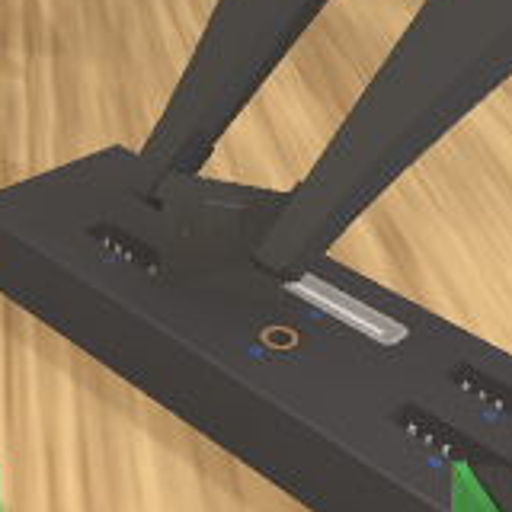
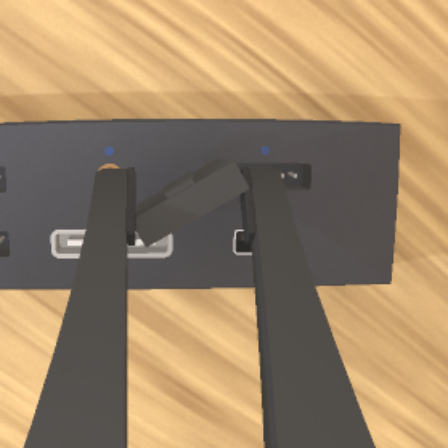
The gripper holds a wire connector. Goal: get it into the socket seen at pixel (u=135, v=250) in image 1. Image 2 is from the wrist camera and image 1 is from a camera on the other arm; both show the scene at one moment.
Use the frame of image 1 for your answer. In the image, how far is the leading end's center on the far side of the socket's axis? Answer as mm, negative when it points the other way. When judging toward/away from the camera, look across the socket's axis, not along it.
-9.8
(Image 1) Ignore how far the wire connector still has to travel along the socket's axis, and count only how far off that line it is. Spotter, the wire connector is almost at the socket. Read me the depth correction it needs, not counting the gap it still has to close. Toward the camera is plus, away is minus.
-9.8 mm
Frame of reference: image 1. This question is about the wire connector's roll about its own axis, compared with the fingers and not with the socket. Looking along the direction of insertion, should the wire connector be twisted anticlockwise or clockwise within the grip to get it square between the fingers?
clockwise
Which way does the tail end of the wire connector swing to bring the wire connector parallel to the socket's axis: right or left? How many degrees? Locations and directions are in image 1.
0°
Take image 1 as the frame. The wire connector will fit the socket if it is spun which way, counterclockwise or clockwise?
clockwise
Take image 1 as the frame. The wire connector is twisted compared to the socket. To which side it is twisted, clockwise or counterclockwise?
Counterclockwise
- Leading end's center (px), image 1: [220, 286]
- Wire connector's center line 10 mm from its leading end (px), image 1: [224, 236]
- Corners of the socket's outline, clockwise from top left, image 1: [82, 231], [106, 220], [190, 269], [165, 282]
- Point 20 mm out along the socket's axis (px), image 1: [138, 149]
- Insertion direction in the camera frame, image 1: [-0.07, 0.82, 0.57]
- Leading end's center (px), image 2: [184, 191]
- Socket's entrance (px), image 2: [264, 176]
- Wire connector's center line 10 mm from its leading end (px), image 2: [187, 198]
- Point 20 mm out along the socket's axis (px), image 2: [284, 188]
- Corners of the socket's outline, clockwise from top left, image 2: [216, 163], [311, 163], [310, 189], [216, 190]
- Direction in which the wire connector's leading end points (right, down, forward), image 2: [0.00, -0.20, 0.98]
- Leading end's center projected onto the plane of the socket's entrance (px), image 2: [184, 191]
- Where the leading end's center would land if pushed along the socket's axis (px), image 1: [220, 286]
